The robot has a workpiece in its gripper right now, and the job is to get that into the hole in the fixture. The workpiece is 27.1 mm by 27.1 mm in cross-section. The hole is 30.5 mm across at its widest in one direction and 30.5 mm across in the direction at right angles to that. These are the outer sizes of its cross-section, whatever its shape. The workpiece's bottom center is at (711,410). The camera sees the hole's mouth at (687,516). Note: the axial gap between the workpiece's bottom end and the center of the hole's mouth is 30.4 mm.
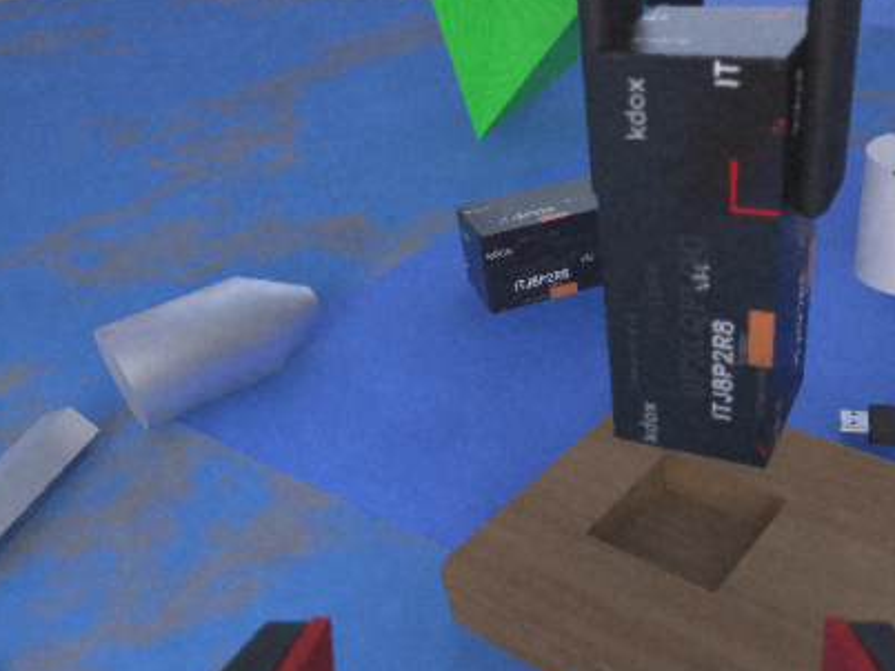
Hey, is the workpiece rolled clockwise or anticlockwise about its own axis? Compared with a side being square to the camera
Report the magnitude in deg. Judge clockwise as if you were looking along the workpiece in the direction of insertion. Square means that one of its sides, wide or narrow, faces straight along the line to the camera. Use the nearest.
17.1° clockwise
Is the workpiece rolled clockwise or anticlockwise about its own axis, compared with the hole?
anticlockwise
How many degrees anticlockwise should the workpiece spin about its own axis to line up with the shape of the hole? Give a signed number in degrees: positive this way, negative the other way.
-12.7
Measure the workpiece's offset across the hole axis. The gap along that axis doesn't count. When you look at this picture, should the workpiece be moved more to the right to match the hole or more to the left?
left
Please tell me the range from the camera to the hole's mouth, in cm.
18.6 cm
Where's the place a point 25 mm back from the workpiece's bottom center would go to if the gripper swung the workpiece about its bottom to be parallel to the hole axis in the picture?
(712,288)
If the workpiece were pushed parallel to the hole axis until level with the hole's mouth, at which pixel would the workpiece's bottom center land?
(710,531)
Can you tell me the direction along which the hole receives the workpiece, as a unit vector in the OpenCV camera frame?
[0.08, 0.80, 0.59]
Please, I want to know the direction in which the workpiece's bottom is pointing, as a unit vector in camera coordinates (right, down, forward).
[0.08, 0.80, 0.59]
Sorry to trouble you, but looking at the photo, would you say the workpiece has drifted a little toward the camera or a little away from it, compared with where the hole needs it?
toward
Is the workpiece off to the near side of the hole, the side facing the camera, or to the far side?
near
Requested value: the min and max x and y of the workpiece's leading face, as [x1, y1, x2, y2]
[618, 361, 799, 468]
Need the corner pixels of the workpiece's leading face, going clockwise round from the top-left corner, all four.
(668,361), (799,383), (763,468), (618,438)
